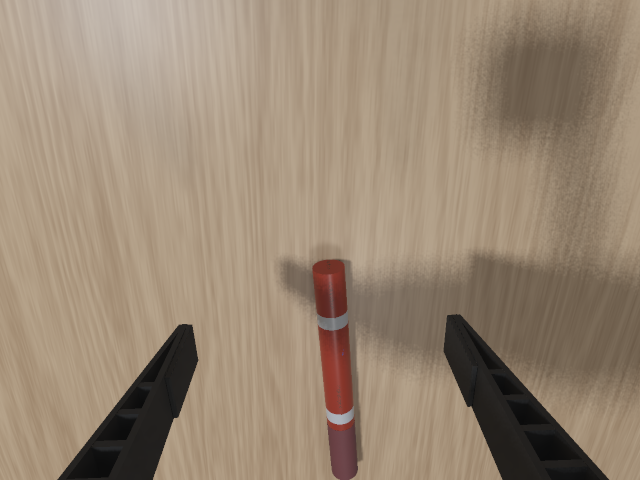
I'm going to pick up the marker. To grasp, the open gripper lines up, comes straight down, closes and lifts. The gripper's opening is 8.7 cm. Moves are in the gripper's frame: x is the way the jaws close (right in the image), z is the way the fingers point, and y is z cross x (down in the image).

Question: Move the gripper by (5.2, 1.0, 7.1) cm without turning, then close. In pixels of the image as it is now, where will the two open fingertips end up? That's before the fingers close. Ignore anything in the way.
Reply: (334, 268) and (507, 262)

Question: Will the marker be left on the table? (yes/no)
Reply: yes

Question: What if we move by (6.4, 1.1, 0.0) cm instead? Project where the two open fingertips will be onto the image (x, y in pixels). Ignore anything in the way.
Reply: (379, 360) and (620, 351)

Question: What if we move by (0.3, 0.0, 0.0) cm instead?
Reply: (204, 341) and (453, 332)

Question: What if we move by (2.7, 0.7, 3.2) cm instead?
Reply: (278, 306) and (485, 298)

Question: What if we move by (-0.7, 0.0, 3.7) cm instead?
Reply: (198, 289) and (403, 282)

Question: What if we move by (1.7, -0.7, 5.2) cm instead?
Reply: (257, 257) and (451, 250)

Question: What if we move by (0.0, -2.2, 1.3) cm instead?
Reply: (195, 269) and (439, 260)

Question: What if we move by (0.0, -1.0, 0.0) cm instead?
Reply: (191, 317) and (447, 307)

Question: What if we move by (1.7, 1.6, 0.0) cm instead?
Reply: (248, 375) and (487, 367)
